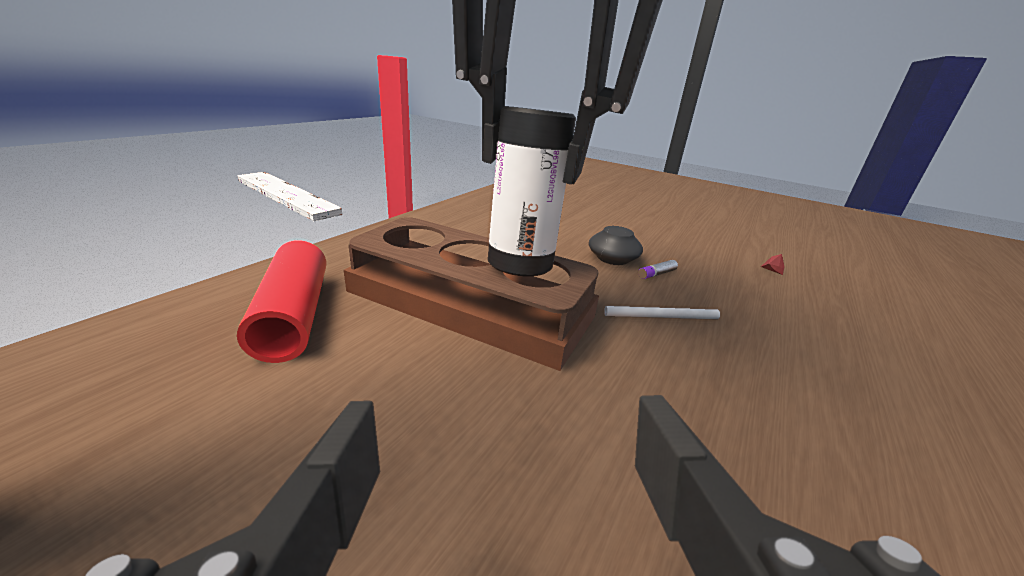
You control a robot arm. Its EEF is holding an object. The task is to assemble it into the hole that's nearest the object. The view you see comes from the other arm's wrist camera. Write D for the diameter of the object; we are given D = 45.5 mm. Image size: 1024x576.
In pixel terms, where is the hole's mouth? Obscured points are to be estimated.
(536, 271)

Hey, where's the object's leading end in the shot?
(520, 264)

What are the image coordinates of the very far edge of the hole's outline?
(537, 257)

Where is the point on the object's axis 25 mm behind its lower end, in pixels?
(524, 230)

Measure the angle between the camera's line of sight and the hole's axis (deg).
64

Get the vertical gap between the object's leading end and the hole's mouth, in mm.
2.1

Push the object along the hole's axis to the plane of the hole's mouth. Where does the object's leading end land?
(519, 267)

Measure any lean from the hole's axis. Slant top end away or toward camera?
toward

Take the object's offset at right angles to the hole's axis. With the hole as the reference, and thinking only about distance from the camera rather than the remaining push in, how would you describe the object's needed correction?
Closer to the camera

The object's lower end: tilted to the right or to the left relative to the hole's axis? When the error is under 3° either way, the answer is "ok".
ok

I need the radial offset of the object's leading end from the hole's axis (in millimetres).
12.1
